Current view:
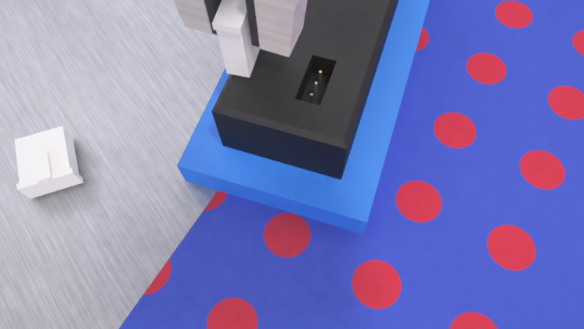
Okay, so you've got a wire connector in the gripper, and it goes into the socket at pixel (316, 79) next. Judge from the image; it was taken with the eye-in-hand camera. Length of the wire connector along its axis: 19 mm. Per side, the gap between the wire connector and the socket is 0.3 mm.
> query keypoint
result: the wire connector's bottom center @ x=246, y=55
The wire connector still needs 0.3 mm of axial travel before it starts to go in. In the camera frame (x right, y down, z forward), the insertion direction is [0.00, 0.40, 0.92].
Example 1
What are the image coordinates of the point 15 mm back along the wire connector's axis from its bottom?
x=238, y=14
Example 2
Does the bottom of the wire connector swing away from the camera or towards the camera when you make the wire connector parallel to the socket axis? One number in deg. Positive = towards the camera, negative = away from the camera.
0
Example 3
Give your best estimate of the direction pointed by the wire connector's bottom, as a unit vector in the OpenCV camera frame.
[0.01, 0.40, 0.92]
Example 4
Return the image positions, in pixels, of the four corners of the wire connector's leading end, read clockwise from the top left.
x=242, y=33, x=264, y=36, x=249, y=78, x=227, y=74
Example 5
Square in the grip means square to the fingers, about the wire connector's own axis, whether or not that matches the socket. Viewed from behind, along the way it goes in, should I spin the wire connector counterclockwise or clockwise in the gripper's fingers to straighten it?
clockwise
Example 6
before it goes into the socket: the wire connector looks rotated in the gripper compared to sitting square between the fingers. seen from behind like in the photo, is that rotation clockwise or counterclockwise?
counterclockwise
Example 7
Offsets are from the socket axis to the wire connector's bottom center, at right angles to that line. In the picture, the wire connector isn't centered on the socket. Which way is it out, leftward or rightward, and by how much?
Leftward, 19.5 mm
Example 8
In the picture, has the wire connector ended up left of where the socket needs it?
Yes
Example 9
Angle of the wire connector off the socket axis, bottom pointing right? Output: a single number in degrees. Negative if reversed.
0
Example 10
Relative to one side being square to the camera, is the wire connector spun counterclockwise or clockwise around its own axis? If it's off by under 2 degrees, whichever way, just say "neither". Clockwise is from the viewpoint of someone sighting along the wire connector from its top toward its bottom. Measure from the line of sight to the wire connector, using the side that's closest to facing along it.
Clockwise
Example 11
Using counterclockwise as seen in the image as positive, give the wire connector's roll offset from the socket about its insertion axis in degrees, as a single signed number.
5
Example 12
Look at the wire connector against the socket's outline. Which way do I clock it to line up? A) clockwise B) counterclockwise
A
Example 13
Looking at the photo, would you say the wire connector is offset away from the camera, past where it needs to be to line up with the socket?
Yes
